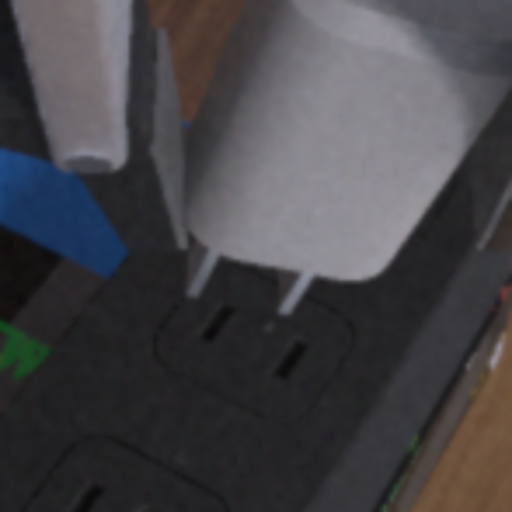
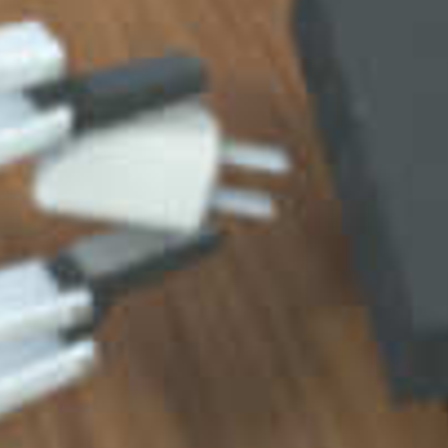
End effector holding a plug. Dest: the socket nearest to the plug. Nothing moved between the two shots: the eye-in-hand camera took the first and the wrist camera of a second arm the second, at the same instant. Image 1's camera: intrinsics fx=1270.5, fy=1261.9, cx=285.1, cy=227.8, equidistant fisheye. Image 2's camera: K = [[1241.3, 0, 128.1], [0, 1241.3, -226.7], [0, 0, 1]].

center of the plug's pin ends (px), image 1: (237, 286)
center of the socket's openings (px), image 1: (253, 339)
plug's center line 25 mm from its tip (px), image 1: (300, 175)
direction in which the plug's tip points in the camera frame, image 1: [-0.33, 0.57, 0.76]
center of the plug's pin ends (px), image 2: (278, 184)
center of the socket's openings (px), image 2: (347, 161)
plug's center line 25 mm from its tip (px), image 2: (182, 167)
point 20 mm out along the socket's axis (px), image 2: (270, 172)
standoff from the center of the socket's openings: 18.7 mm
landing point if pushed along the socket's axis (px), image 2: (351, 173)
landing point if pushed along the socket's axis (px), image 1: (242, 357)
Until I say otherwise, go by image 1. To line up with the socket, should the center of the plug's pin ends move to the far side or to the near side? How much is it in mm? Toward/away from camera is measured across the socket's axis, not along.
far side, 3.1 mm
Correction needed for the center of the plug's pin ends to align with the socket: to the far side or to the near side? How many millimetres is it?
far side, 3.1 mm
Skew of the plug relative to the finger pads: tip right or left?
left
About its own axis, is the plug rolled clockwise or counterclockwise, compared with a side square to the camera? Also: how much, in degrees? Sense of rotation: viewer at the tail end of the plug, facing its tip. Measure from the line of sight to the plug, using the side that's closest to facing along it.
counterclockwise, 22°
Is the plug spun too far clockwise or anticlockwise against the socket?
anticlockwise
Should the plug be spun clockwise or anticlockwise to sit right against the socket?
clockwise
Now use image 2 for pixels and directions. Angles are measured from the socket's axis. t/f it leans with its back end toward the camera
true
